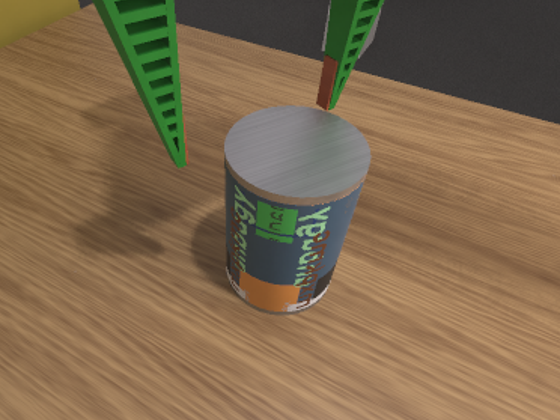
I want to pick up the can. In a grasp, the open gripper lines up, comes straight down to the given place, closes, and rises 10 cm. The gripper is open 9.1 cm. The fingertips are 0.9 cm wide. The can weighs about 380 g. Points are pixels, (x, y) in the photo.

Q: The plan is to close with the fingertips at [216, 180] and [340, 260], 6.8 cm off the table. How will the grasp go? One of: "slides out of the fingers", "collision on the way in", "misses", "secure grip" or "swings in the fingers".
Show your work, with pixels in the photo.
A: Way in: clear.
The fingers overlap it by 4.2 cm from their tips.
Width at the pads: 7.0 cm
Once gripped, the pads press on it about 15° from head-on.
Weight: about 380 g
Center of mass: [285, 218], 1.4 cm horizontally from the middle of where it's gripped
The pads can hold that.
Answer: secure grip
